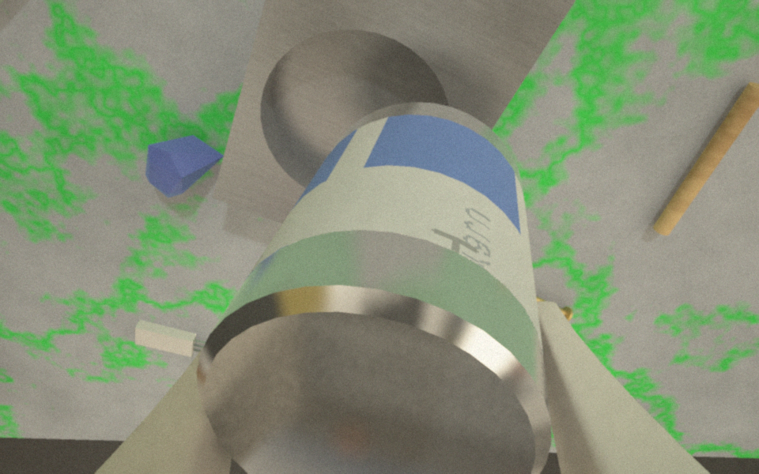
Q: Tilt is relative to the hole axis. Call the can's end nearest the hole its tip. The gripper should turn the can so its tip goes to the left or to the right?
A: So the tip goes to the left.

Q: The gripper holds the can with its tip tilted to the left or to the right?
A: The tip is tilted to the right.

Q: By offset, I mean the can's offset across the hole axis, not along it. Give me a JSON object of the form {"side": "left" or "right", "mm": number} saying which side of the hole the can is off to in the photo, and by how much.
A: {"side": "right", "mm": 18.1}

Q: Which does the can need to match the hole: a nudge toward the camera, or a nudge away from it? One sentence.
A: It needs a nudge toward the camera.

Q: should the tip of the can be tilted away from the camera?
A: no

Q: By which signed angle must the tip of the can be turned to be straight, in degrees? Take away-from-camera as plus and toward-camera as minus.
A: -6°
